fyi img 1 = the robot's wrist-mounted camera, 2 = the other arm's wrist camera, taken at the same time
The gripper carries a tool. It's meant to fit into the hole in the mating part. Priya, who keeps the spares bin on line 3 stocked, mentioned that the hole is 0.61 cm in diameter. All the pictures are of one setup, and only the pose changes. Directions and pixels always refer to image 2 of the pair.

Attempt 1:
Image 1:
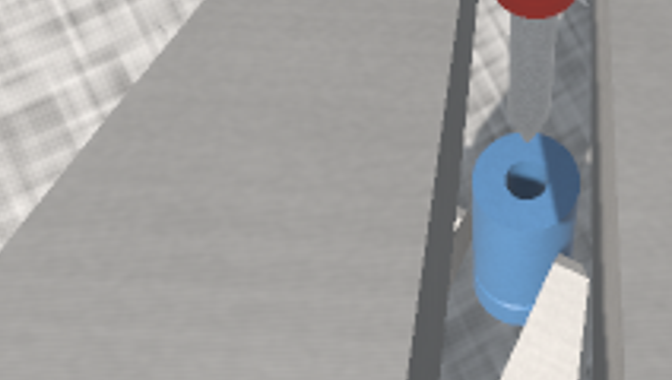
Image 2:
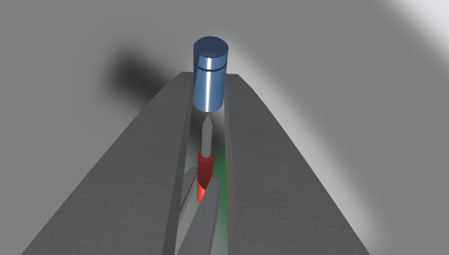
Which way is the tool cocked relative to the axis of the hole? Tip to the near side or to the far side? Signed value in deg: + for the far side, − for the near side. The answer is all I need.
0
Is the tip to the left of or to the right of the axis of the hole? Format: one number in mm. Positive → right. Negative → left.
0.1
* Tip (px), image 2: (207, 115)
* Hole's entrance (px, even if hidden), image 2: (208, 100)
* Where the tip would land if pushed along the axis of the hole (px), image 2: (208, 100)

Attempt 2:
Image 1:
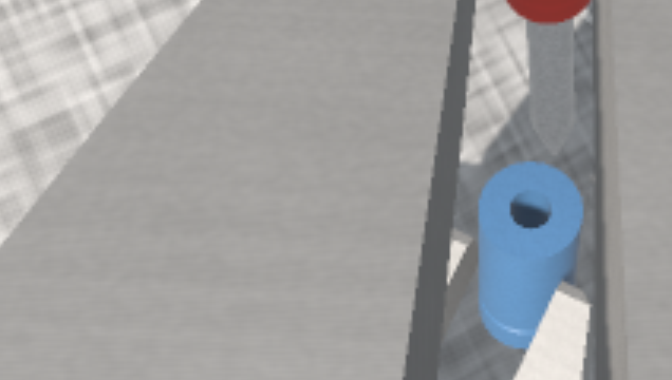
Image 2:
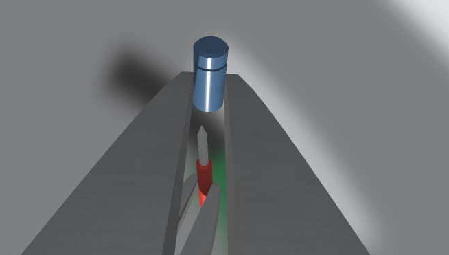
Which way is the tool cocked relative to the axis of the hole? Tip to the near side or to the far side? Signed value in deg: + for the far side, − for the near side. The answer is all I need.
1
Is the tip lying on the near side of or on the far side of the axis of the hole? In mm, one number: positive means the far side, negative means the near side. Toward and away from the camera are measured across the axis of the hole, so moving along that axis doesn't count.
-0.3
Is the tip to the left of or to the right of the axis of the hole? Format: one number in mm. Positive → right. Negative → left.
-3.2
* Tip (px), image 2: (201, 125)
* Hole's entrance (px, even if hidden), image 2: (208, 100)
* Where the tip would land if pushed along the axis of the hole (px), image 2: (202, 101)

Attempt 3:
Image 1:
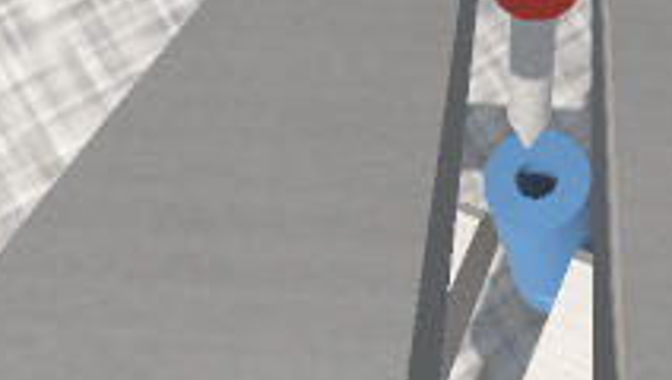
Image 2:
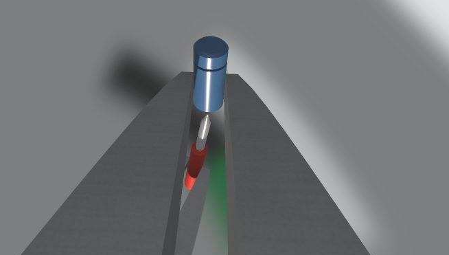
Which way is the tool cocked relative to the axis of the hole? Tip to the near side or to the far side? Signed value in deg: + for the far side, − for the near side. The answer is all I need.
-6
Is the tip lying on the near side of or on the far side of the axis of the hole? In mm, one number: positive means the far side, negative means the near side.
0.1
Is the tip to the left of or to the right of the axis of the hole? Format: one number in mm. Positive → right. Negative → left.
0.0
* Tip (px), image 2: (207, 114)
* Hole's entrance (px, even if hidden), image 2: (208, 100)
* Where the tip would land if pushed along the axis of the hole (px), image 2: (208, 100)
